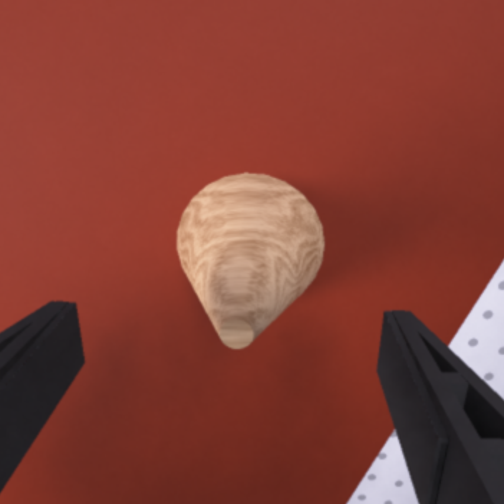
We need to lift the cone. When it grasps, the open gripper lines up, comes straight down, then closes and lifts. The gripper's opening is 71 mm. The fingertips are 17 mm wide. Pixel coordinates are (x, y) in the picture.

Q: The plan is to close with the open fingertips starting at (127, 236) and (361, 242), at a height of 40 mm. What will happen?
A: It slips out as the fingers close.
